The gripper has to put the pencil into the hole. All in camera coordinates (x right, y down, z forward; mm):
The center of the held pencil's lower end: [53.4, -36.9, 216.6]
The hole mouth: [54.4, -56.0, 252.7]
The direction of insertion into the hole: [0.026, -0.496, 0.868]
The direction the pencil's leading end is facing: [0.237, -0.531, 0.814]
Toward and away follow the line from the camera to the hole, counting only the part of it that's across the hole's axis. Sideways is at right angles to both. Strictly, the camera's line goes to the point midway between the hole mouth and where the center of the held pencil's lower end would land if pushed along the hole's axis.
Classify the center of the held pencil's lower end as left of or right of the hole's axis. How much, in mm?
0.7 mm right
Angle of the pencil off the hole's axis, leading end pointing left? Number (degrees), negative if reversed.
-12
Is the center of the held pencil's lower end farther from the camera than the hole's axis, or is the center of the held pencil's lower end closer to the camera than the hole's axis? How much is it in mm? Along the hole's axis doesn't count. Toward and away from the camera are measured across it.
1.1 mm closer
